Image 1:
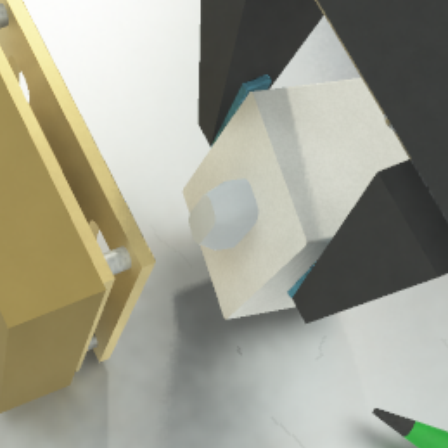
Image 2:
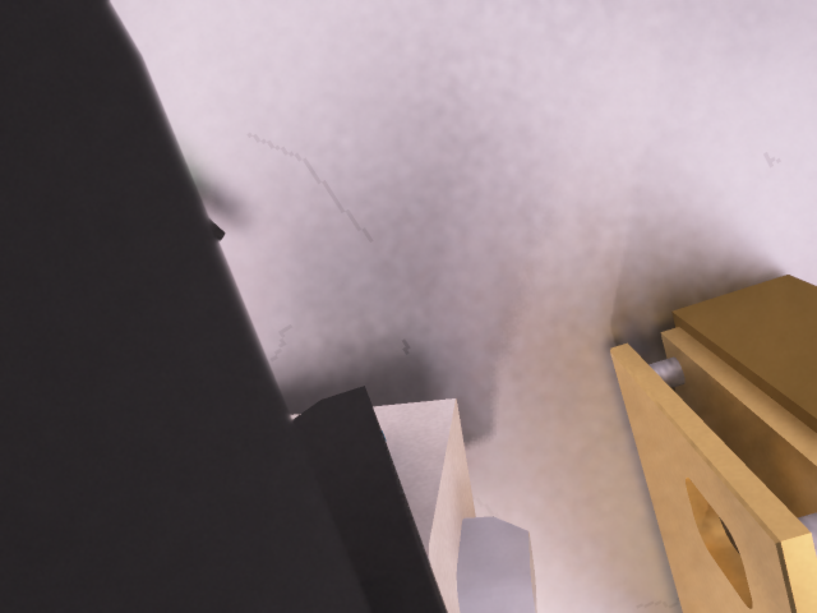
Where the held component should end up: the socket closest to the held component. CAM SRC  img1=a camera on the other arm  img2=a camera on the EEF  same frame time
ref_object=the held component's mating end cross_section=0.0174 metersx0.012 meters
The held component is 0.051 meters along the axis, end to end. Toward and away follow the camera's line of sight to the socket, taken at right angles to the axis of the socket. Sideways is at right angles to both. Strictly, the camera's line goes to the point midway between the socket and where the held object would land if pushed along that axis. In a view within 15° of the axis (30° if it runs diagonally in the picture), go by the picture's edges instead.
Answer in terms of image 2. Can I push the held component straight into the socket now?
No. Tilt the held component's rear end 12° toward the bottom of the picture, pivoting on its tip. Move the held component 2.1 mm toward the bottom of the picture and 2.8 mm to the near side. Then slide it straight in.
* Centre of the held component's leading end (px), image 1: (201,219)
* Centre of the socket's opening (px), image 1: (110,249)
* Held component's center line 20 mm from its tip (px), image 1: (275,208)
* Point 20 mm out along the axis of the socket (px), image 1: (187,219)
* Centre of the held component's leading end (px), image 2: (533,575)
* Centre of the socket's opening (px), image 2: (716,539)
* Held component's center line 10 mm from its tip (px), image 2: (462,579)
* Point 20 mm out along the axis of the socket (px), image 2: (571,581)
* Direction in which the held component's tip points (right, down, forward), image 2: [0.98, -0.12, -0.18]
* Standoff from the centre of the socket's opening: 24.9 mm
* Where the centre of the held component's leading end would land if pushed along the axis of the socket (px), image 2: (705,525)
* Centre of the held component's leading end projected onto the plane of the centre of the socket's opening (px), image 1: (108,256)
